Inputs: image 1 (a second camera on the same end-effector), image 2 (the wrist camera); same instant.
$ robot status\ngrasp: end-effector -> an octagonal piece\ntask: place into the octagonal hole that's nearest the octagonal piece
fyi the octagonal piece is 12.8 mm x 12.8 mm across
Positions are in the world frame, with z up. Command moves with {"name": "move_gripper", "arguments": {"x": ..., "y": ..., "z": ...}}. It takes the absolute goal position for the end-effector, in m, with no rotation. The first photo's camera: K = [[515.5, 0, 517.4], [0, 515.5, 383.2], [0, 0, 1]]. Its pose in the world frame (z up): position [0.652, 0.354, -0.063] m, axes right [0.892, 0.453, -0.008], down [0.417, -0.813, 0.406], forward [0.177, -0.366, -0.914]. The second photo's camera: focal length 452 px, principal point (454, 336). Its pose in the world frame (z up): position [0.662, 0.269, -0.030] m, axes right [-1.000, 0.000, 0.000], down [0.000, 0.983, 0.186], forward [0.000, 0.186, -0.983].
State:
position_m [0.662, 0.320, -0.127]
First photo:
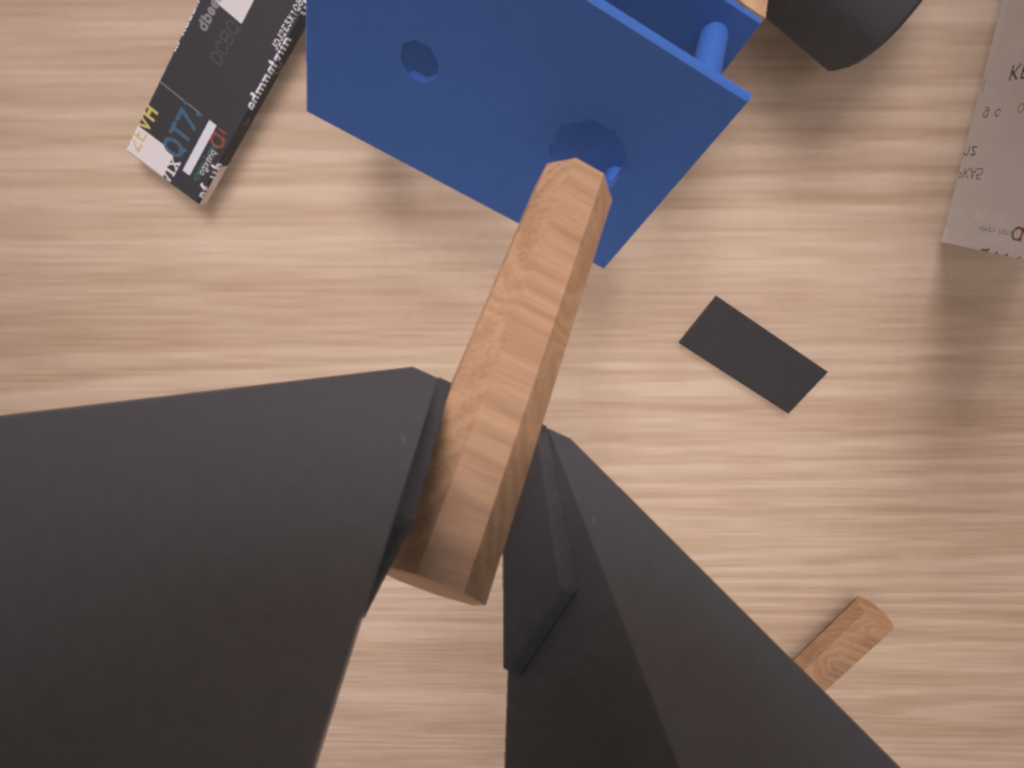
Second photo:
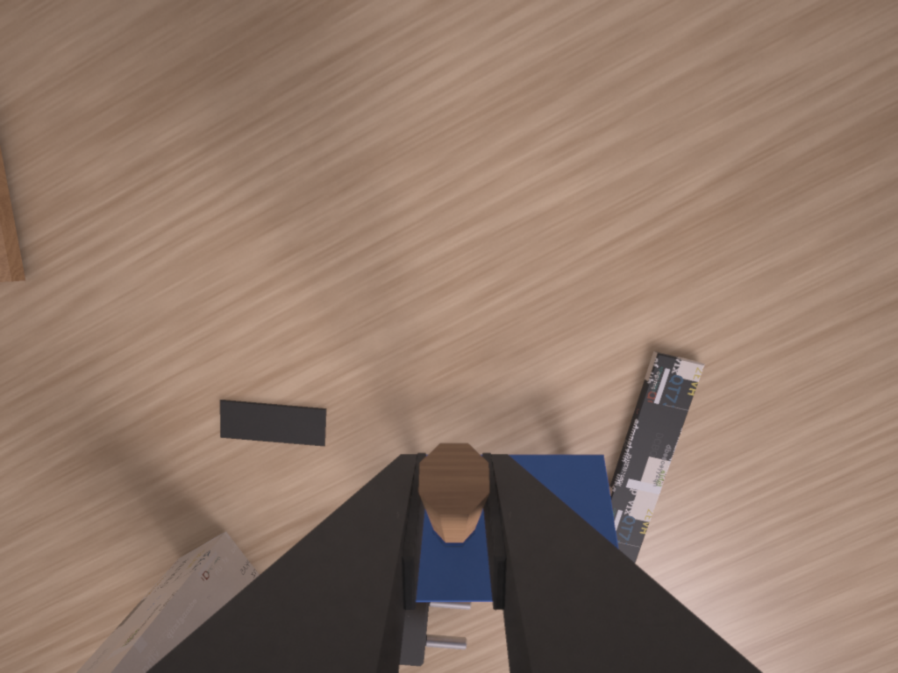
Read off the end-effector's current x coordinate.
0.662 m
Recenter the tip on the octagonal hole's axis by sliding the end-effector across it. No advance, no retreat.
{"name": "move_gripper", "arguments": {"x": 0.662, "y": 0.320, "z": -0.127}}
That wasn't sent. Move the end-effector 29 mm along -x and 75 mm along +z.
{"name": "move_gripper", "arguments": {"x": 0.633, "y": 0.320, "z": -0.052}}
